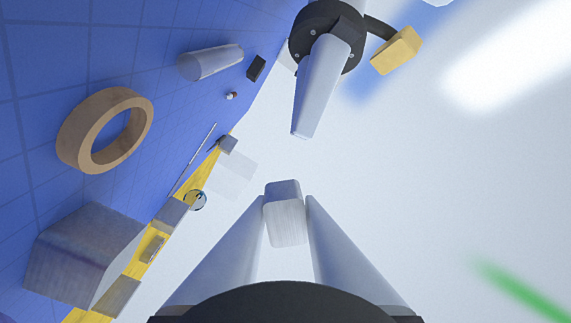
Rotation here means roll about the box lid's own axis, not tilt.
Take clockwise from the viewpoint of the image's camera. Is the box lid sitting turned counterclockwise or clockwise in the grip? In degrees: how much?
counterclockwise, 8°
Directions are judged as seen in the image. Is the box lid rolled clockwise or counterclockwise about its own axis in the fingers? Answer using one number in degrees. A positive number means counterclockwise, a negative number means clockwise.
8
